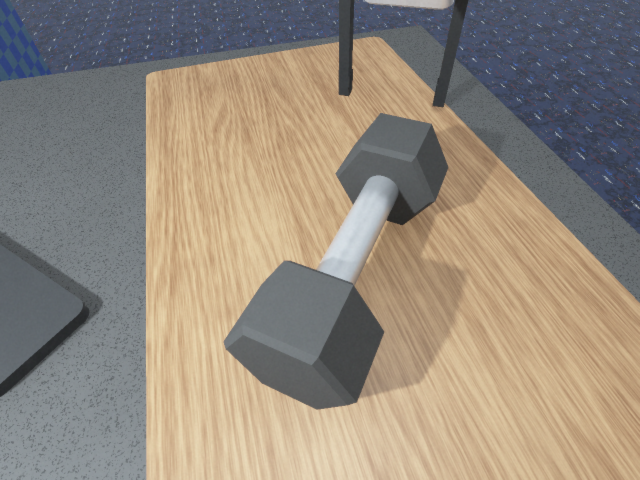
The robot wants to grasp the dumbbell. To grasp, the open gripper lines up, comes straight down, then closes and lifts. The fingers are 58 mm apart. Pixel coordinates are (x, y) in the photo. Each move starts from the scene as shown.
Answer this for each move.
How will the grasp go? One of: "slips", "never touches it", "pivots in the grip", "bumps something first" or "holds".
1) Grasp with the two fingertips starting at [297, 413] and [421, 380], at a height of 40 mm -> slips
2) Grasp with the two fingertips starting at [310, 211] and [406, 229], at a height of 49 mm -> never touches it
